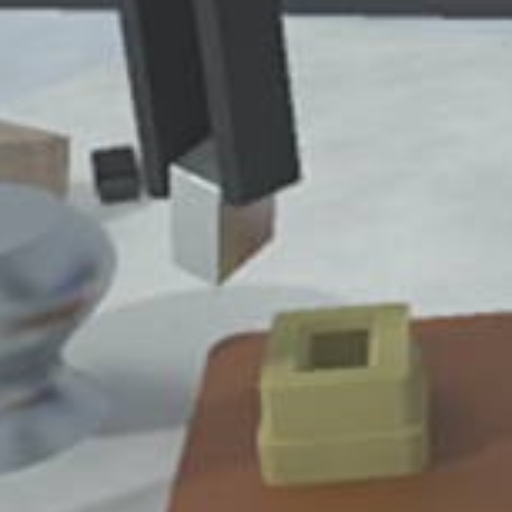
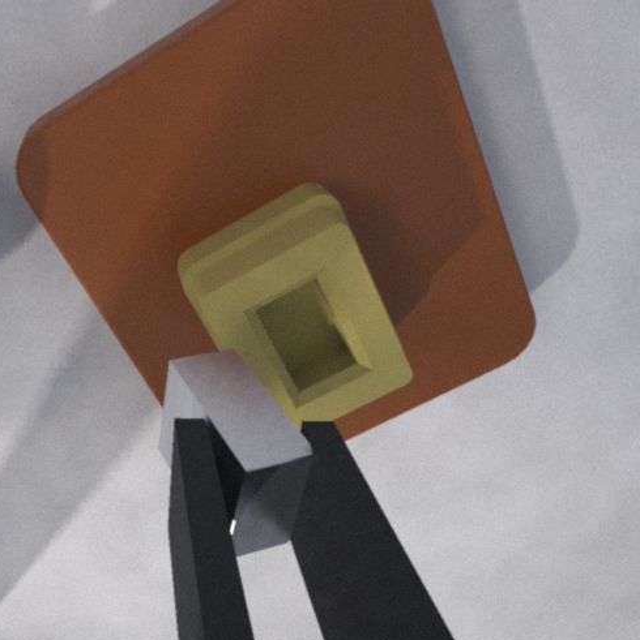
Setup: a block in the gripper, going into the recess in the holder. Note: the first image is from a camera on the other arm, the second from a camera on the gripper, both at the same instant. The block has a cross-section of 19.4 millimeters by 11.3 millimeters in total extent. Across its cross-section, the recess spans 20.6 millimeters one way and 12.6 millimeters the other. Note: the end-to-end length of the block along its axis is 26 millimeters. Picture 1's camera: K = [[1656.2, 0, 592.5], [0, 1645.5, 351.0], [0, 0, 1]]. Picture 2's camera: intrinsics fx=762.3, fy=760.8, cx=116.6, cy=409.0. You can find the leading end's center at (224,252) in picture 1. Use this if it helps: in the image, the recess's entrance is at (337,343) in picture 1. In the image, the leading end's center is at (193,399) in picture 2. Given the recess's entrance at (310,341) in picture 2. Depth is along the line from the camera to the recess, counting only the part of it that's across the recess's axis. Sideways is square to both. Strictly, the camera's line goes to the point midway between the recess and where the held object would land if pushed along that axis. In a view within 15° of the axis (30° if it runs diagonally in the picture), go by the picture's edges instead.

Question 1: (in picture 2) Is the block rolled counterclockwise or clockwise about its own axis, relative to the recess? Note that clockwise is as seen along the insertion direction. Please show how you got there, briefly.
Across its leading end, its midline runs from (163,405) to (223,393)
Matched to the recess, that would run from (166,418) to (221,380)
So it's rolled about 32° clockwise
Answer: clockwise
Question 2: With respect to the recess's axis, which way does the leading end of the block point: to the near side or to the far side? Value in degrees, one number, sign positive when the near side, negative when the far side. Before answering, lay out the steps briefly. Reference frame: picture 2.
Leading end at (193,399)
20 mm back along its center line: (250,481)
If it were straight, that would be at (211,467)
The difference has a component of 33.7 px to the far side
At about 5.49 px/mm, that's 33.7 / 5.49 = 6.1 mm
Its rear end leans asin(6.1 / 20) = 18° that way, so its leading end points to the near side
Answer: +18
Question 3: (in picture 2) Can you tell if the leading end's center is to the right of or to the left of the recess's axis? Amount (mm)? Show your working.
Leading end at (193,399), recess at (310,341)
Gap along the axis ≈ 17.9 mm
Pushed straight in, it lands at (181,353)
Its miss has a component of 122.3 px left
Scale that way ≈ 5.39 px/mm
Offset = 122.3 / 5.39 = 22.7 mm
Answer: left, 22.7 mm
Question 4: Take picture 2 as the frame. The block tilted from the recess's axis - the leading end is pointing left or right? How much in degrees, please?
left, 12 degrees
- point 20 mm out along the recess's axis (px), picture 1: (326,254)
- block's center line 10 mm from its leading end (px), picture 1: (224,215)
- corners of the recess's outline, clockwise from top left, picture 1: (310,324), (369,319), (366,362), (304,367)
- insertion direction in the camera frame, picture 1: [0.05, 0.90, 0.44]
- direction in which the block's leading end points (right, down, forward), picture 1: [-0.16, 0.71, 0.69]
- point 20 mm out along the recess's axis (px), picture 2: (341,393)
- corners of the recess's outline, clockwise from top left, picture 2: (256,314), (319,281), (360,367), (301,397)
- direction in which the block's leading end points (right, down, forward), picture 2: [-0.35, -0.63, 0.69]
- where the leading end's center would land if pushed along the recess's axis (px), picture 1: (236,330)
